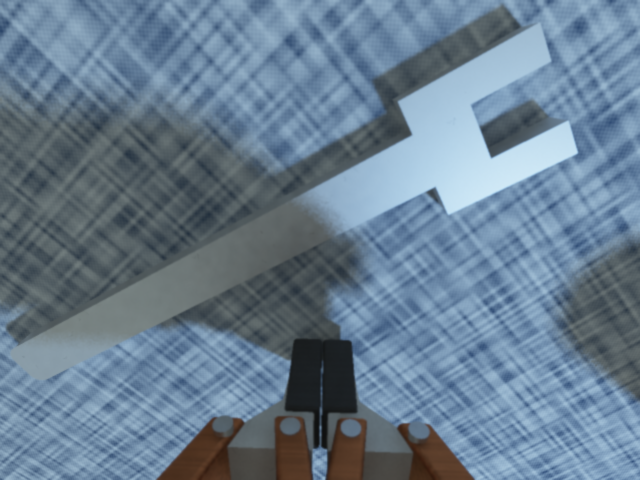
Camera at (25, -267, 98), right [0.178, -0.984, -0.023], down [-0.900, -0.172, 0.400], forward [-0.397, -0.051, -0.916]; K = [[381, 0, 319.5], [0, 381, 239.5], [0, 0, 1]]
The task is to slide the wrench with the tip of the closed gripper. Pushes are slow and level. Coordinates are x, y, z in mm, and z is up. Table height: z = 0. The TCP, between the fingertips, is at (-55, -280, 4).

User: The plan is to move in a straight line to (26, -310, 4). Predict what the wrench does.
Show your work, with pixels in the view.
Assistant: The push goes from (322, 357) to (513, 106).
In the view, it goes mostly up.
The center of mass is at (271, 235).
The push's line passes right of the center of mass.
Pushing up, right of the center of mass, turns it counterclockwise.
Answer: It slides, and turns counterclockwise by about 15° (seen from above).
